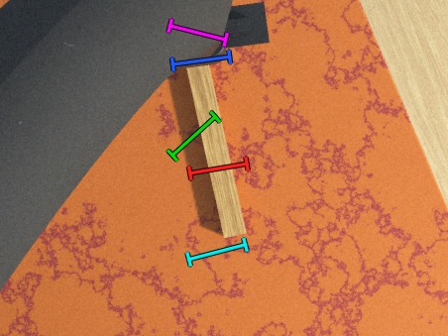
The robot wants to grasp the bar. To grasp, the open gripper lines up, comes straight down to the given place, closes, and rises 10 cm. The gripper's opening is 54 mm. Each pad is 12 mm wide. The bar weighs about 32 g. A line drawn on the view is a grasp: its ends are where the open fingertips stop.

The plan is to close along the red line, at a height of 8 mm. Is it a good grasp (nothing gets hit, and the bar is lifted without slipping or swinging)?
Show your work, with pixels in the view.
Open fingertips: (190, 173) and (246, 163)
Way in: clear.
The fingers overlap it by 7 mm from their tips.
Width at the pads: 20 mm
Once gripped, the pads press on it head-on.
Weight: about 32 g
Center of mass: (214, 142), 24 mm horizontally from the middle of where it's gripped
The pads can hold that.
Answer: Yes.
